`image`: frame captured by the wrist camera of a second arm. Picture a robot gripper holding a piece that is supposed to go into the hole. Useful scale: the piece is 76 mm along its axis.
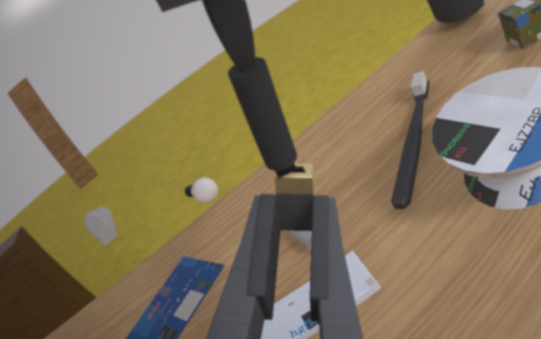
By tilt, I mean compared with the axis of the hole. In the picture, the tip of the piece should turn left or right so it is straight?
left
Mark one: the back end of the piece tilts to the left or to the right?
left
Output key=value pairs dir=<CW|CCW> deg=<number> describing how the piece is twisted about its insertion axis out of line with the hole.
dir=CCW deg=25
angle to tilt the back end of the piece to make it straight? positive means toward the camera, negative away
-9°
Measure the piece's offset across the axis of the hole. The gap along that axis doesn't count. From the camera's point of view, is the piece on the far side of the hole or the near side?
The near side
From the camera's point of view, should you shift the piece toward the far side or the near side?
The far side
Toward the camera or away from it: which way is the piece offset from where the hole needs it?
Toward
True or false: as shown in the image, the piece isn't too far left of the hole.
False
